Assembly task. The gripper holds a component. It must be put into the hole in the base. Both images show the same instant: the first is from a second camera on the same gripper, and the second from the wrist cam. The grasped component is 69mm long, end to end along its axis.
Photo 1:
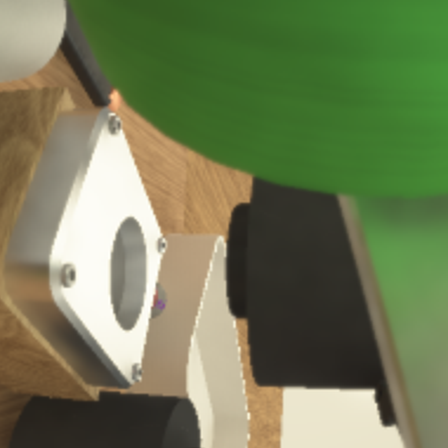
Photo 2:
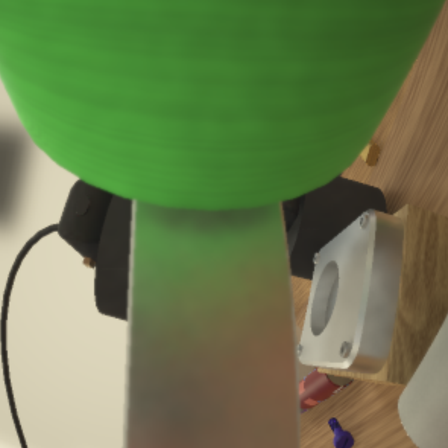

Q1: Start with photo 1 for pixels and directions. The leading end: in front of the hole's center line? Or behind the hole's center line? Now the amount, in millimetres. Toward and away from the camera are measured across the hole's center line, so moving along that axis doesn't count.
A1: In front, 10.2 mm

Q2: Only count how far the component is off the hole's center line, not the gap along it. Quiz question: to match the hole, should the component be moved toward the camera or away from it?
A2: Away from it
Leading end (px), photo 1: (235, 260)
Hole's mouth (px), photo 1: (130, 273)
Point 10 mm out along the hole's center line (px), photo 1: (166, 274)
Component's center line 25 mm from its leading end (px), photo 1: (342, 263)
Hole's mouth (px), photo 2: (324, 298)
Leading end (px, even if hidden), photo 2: (258, 270)
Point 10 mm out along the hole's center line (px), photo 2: (300, 292)
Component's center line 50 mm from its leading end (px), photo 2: (125, 238)
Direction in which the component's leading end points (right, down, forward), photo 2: [0.96, 0.23, -0.18]
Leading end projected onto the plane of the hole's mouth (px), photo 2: (334, 289)
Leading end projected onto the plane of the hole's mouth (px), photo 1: (116, 257)
